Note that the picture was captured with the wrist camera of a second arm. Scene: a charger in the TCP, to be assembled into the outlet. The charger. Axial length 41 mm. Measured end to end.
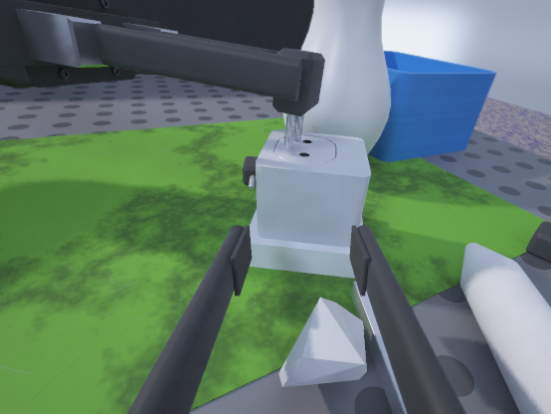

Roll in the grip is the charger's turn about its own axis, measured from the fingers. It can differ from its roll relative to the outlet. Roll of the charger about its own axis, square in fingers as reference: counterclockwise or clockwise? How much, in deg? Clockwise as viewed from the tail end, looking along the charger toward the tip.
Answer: 0°

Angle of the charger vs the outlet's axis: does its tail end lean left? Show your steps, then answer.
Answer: Tip at (292, 144)
30 mm back along its center line: (300, 79)
If it were straight, that would be at (295, 79)
The difference has a component of 4.5 px right
At about 2.18 px/mm, that's 4.5 / 2.18 = 2.1 mm
Its tail end leans asin(2.1 / 30) = 4° that way, so its tip points left
Answer: No

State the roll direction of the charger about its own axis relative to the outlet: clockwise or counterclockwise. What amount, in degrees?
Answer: 8° clockwise

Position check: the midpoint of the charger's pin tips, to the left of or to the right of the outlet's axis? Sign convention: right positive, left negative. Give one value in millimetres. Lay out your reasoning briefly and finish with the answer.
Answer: Tip at (292, 144), outlet at (306, 147)
Gap along the axis ≈ 1.2 mm
Pushed straight in, it lands at (292, 146)
Its miss has a component of 13.7 px left
Scale that way ≈ 1.93 px/mm
Offset = 13.7 / 1.93 = 7.1 mm
Answer: -7.1
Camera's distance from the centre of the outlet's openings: 16.3 cm
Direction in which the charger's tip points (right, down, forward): [-0.14, 0.83, 0.54]
